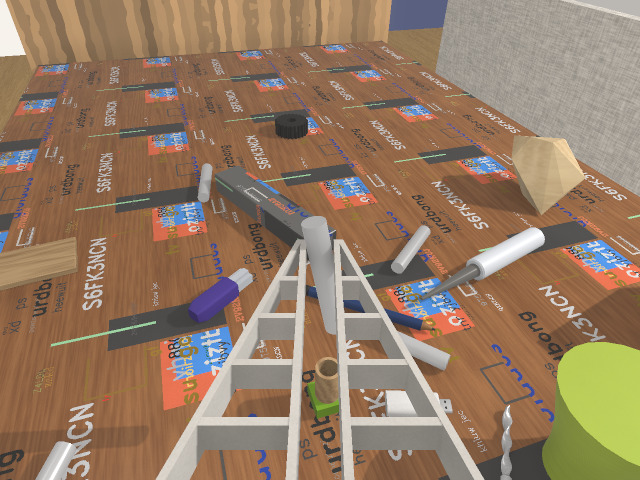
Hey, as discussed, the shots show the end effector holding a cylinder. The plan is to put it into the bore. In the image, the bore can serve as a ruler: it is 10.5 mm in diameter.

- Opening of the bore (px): [328, 367]
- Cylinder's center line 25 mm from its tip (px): [326, 283]
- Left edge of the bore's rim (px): [318, 367]
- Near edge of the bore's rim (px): [328, 376]
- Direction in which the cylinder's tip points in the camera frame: [0.18, 0.85, 0.50]
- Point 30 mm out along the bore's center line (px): [330, 330]
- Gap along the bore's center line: 37.9 mm
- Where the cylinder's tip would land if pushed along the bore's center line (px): [333, 375]
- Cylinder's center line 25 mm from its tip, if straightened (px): [338, 288]
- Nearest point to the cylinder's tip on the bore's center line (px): [330, 319]
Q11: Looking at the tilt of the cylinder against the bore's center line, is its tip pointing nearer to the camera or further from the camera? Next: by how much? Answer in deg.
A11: 7 degrees nearer
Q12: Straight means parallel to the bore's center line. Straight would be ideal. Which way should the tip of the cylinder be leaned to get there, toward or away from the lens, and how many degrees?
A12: Away from the lens, 7°
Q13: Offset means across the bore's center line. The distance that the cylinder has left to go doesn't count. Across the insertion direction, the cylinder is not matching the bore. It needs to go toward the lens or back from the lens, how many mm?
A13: Back from the lens, 4.2 mm.
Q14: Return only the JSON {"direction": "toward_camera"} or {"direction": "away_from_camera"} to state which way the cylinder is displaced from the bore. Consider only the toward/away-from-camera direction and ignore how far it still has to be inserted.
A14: {"direction": "toward_camera"}
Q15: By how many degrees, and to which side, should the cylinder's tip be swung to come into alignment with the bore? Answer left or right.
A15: 12 degrees, left
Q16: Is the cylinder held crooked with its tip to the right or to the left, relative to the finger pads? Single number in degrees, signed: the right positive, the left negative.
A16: 10
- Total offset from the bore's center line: 5.0 mm
